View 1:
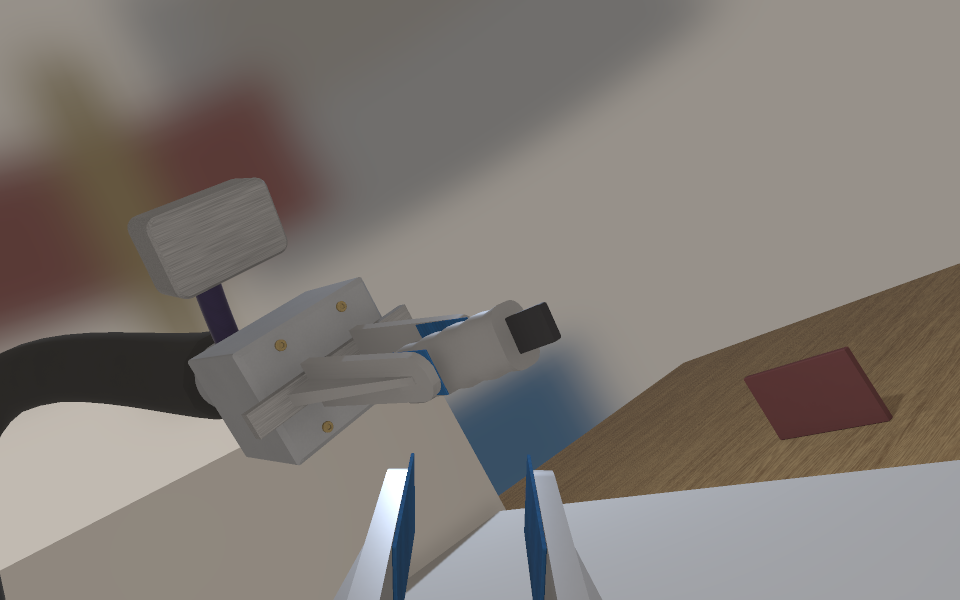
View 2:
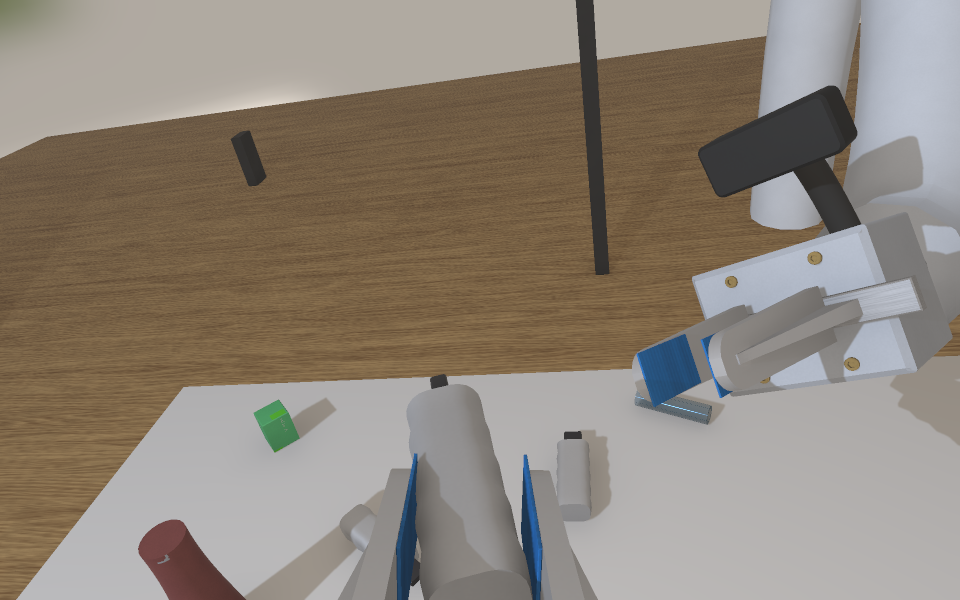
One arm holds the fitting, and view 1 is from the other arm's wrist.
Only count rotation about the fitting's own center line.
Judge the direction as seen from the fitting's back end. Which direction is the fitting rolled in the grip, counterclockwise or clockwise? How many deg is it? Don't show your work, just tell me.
11.5° counterclockwise

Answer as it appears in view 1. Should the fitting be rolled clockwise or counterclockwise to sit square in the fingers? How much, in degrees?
11.5° counterclockwise

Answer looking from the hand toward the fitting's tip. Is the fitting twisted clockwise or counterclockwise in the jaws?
counterclockwise
